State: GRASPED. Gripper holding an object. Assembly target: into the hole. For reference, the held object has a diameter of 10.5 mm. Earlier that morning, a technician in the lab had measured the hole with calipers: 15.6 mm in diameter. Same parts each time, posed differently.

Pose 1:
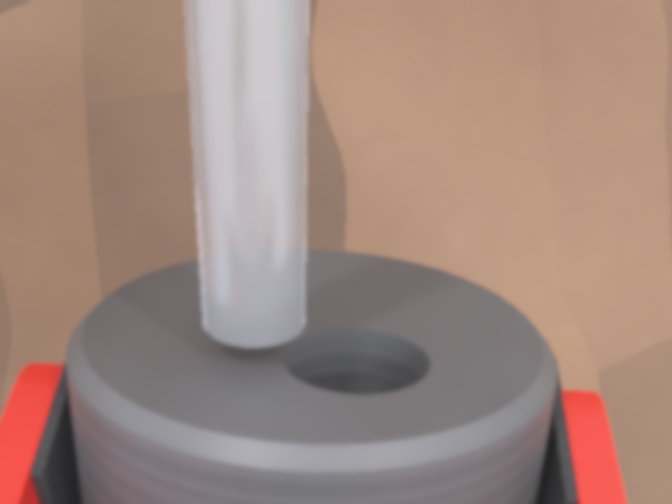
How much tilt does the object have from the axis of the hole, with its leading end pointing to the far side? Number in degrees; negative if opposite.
5.6

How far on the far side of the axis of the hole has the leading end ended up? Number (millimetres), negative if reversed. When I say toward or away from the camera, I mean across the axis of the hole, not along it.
2

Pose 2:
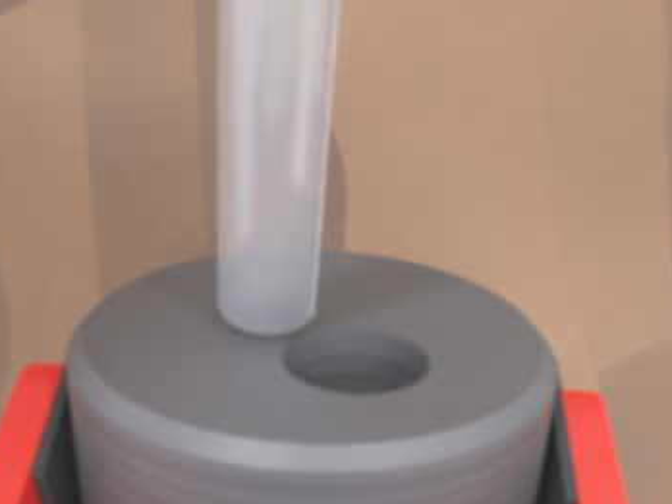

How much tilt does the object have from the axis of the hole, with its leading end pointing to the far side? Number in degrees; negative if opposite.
13.0

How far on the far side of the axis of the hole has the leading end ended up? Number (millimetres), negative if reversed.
9

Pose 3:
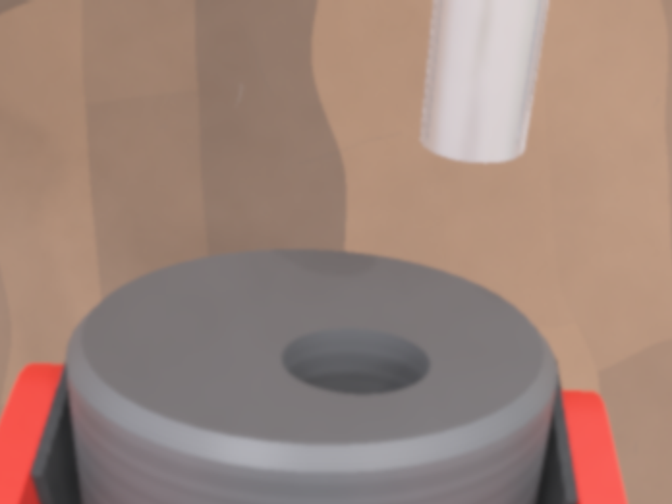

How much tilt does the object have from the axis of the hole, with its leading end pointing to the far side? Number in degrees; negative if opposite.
5.9

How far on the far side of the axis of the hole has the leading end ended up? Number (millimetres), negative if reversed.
9

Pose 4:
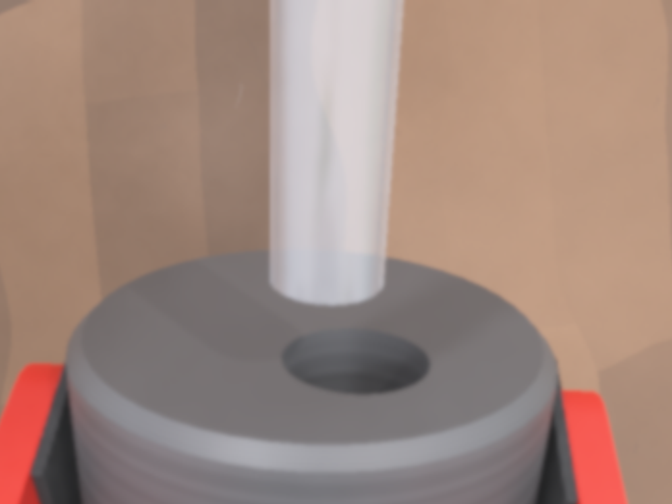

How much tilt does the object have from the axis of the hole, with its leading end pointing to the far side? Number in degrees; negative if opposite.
2.2

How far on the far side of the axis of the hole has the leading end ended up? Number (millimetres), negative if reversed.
-7

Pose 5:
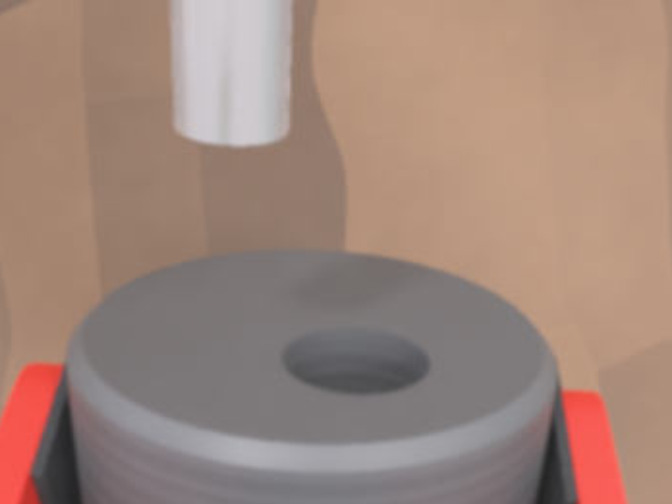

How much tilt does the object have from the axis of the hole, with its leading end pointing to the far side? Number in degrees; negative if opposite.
2.7

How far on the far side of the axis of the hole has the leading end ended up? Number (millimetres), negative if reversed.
2

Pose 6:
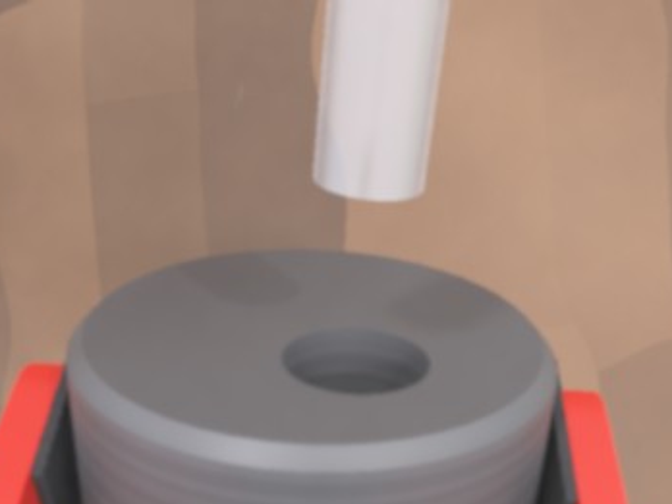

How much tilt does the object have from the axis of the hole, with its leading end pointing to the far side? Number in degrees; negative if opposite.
0.3

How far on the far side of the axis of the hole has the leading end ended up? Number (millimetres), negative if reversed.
0

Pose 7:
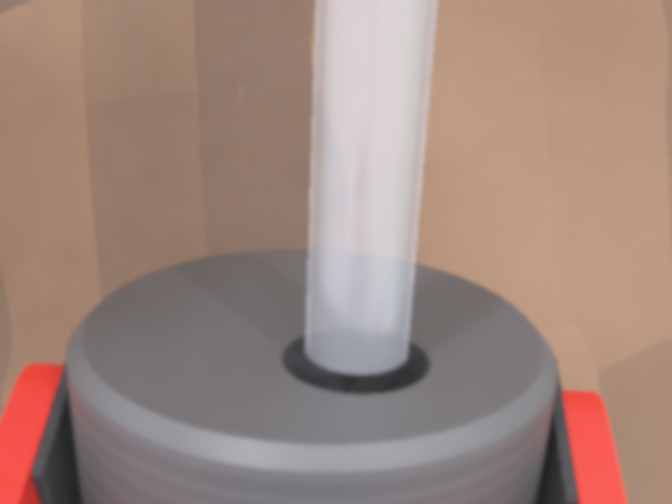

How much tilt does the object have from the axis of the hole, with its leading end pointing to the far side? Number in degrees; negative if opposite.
0.0

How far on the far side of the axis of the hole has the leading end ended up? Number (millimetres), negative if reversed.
0

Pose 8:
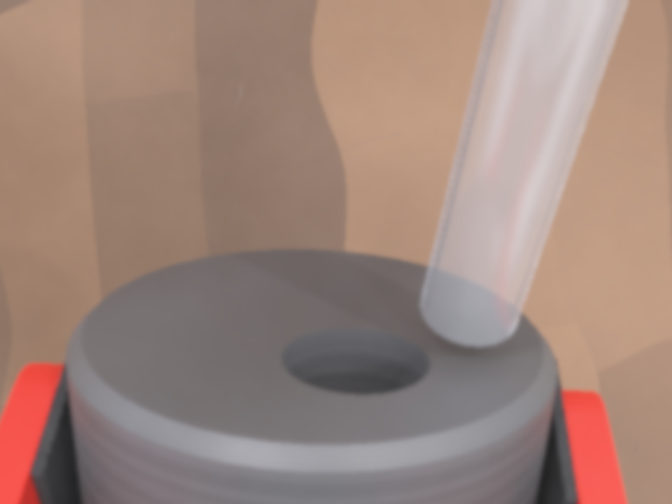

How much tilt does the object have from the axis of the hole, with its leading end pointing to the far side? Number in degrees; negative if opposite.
18.5

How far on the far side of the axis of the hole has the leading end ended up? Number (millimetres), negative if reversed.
6
